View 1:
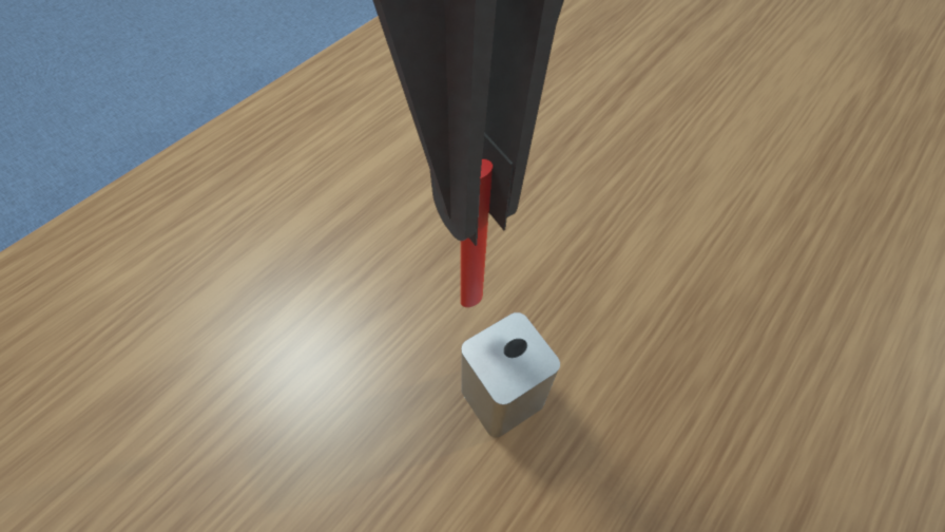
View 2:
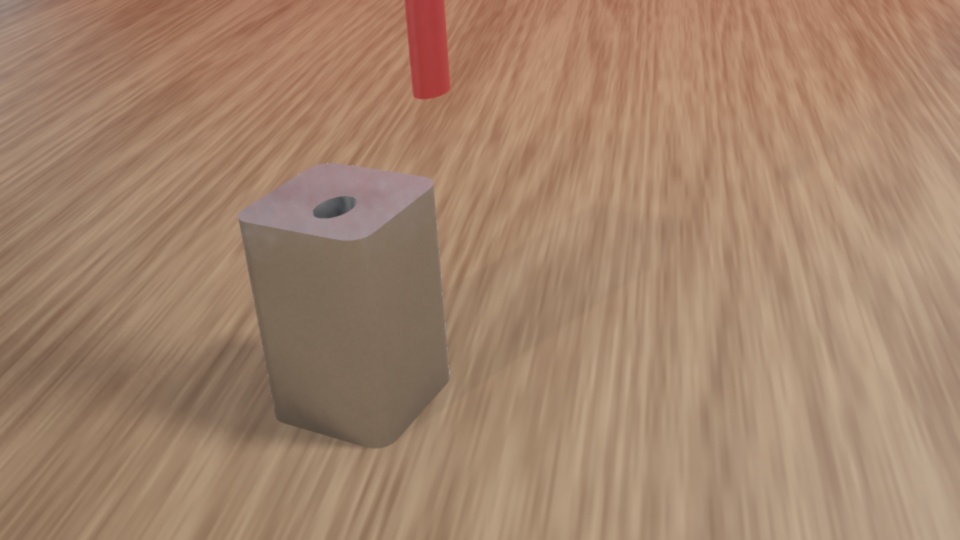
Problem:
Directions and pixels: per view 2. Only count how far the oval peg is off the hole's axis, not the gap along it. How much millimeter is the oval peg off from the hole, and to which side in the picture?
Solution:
22 mm to the right
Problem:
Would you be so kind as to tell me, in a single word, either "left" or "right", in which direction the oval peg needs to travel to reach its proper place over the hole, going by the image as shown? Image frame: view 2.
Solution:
left
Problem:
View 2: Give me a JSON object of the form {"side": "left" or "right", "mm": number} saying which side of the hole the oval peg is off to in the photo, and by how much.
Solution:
{"side": "right", "mm": 22}
